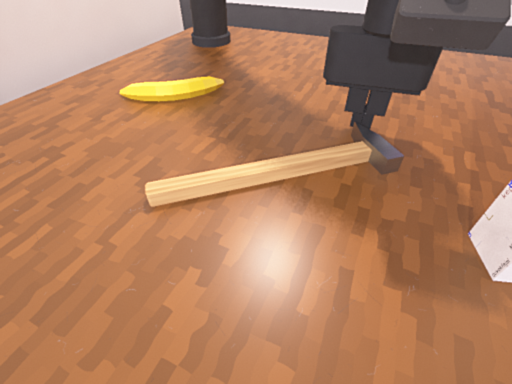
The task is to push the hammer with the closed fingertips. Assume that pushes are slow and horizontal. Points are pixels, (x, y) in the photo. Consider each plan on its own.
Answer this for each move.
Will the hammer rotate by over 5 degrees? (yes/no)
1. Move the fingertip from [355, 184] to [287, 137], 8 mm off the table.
yes
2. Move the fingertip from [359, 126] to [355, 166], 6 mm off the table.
yes
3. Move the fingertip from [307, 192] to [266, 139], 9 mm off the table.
yes
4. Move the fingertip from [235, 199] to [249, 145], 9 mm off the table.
yes
